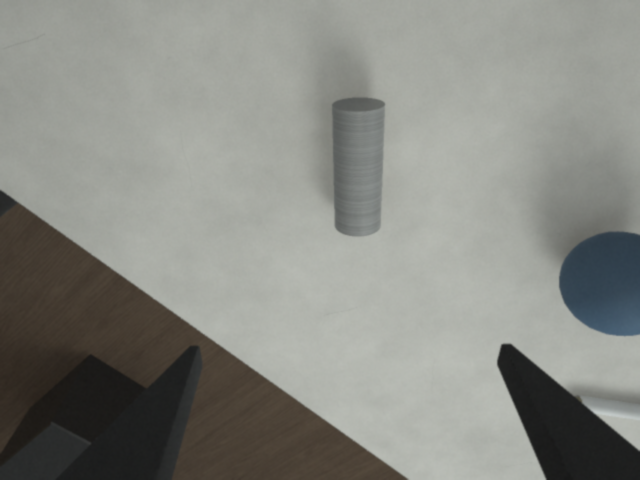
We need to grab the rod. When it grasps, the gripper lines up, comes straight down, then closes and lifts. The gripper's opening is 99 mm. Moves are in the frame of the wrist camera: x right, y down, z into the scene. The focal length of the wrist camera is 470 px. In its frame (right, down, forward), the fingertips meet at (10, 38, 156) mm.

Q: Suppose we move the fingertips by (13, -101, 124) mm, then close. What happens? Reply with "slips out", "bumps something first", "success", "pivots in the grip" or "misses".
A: success

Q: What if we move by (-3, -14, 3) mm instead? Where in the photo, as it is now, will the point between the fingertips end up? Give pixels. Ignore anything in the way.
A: (341, 310)

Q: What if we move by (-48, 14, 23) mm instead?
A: (221, 376)
